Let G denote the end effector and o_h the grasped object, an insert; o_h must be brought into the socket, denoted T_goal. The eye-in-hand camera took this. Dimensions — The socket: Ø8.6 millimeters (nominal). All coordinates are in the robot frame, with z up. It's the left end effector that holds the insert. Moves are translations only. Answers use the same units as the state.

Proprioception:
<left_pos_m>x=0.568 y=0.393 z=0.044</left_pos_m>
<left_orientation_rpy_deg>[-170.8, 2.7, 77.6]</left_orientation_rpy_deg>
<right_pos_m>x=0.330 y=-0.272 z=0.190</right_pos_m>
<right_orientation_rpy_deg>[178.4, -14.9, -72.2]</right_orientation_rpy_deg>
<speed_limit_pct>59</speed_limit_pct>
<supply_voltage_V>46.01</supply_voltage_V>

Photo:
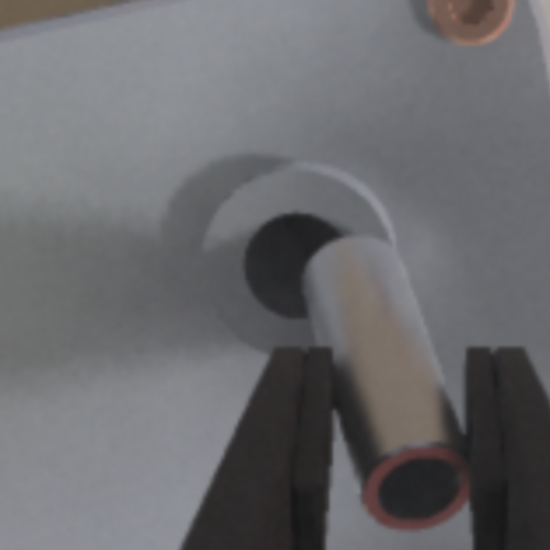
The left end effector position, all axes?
x=0.568 y=0.393 z=0.044

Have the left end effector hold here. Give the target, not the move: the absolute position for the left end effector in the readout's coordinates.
x=0.568 y=0.393 z=0.044
